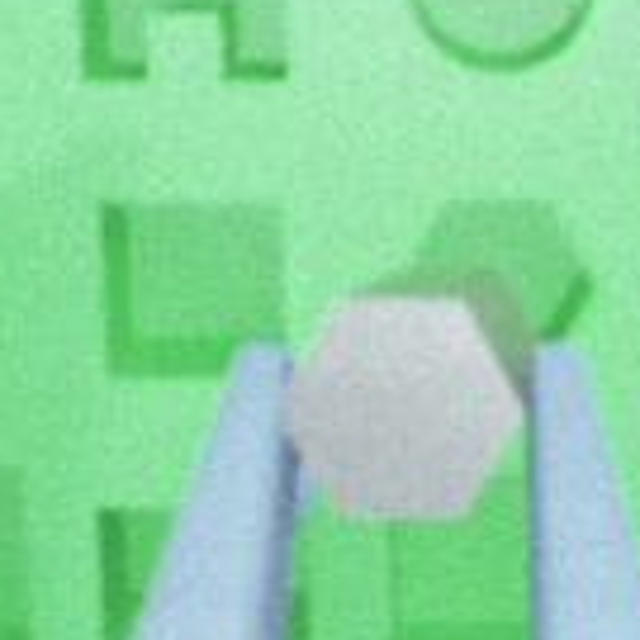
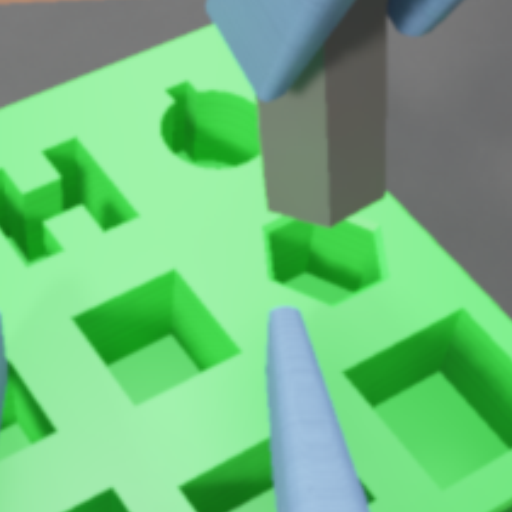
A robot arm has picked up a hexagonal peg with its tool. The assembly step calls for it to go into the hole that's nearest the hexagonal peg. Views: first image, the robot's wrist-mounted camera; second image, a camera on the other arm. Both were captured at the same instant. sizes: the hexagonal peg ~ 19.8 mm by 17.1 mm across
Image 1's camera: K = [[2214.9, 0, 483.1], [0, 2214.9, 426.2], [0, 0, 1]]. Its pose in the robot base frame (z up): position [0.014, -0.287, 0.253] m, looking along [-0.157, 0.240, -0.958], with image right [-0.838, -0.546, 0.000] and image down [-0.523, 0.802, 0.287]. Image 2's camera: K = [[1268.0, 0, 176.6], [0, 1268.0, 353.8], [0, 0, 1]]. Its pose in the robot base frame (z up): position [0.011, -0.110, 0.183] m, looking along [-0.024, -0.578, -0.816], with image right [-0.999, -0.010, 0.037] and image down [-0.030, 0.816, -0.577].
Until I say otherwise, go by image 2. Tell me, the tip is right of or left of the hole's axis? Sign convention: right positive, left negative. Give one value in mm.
-3
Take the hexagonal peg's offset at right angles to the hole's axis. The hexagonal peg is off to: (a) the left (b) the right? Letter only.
a
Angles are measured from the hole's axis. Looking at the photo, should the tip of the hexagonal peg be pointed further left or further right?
It should be pointed further left.
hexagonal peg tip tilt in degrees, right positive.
10
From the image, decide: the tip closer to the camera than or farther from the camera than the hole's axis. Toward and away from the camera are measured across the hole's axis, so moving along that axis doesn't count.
closer
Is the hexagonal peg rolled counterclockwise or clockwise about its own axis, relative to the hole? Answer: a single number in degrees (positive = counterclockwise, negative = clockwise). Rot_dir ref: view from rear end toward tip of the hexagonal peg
0
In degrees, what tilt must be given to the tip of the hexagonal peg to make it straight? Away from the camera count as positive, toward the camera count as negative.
+3°
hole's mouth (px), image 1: (500, 290)
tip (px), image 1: (448, 357)
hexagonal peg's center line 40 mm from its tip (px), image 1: (399, 407)
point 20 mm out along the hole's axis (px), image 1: (502, 337)
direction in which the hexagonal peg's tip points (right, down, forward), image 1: [0.08, -0.13, 0.99]
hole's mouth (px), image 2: (325, 251)
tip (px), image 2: (322, 181)
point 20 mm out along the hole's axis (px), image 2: (342, 165)
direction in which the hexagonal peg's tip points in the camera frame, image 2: [0.12, 0.65, 0.75]
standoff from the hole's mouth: 21 mm
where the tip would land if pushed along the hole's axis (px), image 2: (305, 271)
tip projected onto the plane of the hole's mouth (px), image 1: (451, 306)
